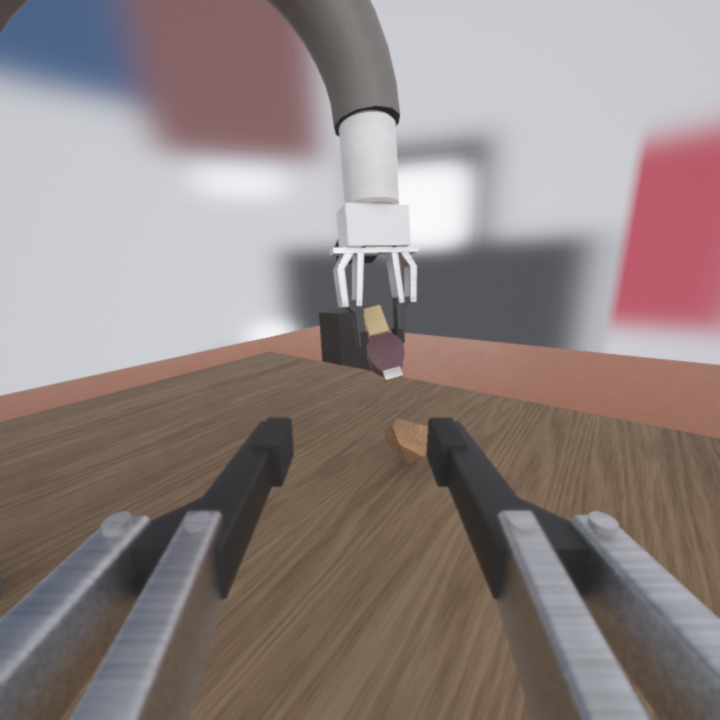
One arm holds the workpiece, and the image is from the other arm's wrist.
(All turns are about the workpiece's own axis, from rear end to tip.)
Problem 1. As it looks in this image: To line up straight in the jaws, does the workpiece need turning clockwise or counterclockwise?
clockwise
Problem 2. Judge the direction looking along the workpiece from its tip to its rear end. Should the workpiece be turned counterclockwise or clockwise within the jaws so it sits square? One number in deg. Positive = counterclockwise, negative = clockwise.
-17
